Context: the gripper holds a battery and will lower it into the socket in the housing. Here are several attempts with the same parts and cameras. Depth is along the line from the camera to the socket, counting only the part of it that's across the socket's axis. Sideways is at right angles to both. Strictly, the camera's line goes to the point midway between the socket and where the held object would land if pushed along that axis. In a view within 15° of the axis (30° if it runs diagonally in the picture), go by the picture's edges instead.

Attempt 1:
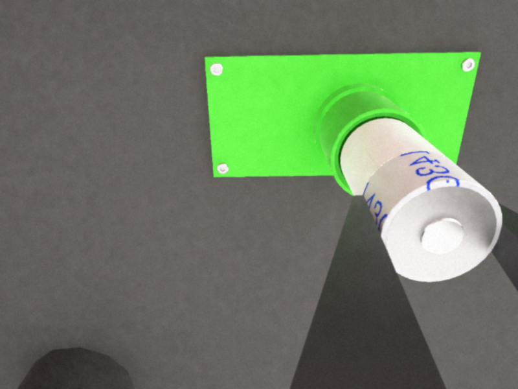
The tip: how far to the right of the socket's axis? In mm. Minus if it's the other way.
0.1
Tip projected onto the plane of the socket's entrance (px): (379, 156)
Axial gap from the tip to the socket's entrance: 0.2 mm

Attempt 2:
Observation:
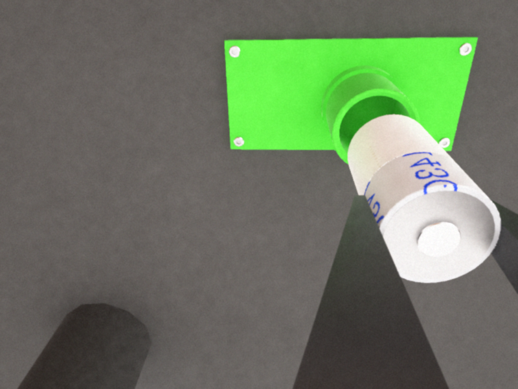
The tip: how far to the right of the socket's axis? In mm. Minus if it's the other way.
0.0
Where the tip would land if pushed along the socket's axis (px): (375, 132)
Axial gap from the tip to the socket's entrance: 25.5 mm

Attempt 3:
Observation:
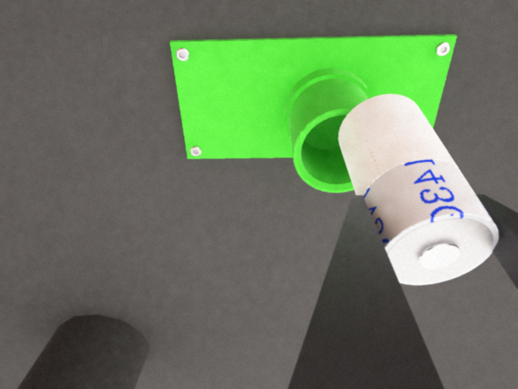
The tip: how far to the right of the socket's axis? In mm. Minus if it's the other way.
17.6
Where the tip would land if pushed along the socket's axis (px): (377, 127)
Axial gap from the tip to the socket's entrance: 2.6 mm

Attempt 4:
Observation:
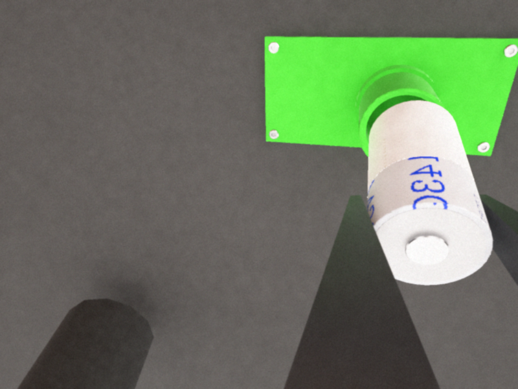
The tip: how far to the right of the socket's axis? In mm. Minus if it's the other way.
2.7
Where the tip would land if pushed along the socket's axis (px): (404, 116)
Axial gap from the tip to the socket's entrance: 29.2 mm

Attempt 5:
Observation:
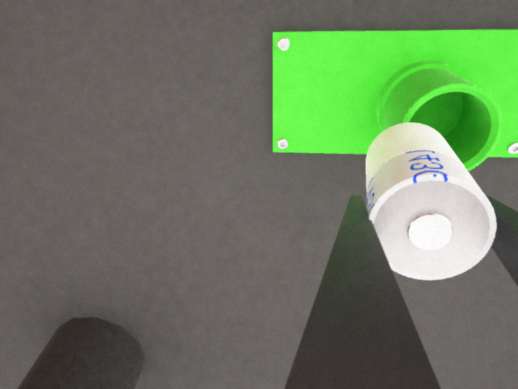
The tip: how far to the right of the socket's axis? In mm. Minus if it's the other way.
-16.8
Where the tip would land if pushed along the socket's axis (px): (403, 155)
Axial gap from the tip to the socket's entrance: 6.2 mm

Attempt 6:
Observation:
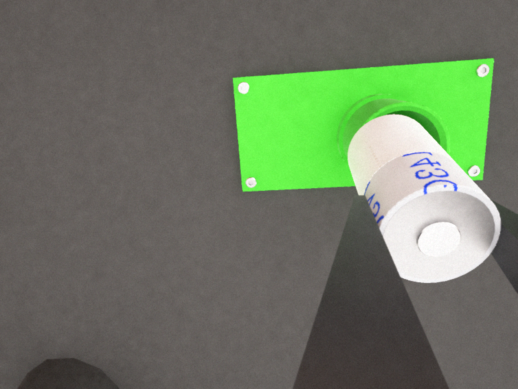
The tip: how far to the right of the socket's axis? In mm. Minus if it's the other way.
-7.6
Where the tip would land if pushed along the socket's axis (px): (383, 150)
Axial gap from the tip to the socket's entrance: 6.8 mm

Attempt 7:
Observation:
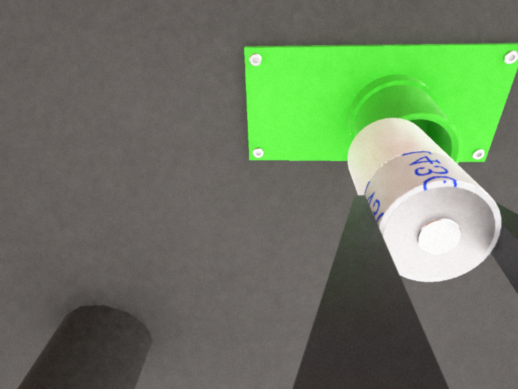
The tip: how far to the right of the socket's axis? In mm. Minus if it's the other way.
-9.0
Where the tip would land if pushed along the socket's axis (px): (383, 148)
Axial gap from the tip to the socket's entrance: 7.2 mm

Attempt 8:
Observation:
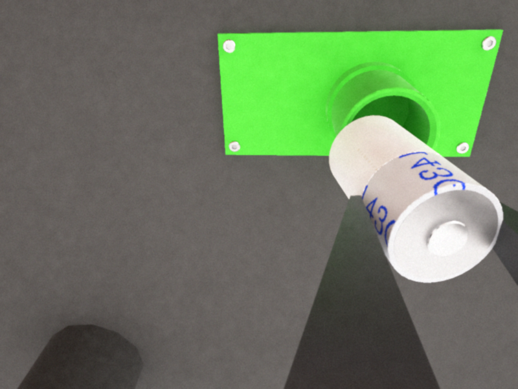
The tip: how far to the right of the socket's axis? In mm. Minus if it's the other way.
-10.7
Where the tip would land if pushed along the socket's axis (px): (366, 150)
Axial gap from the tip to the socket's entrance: 3.4 mm
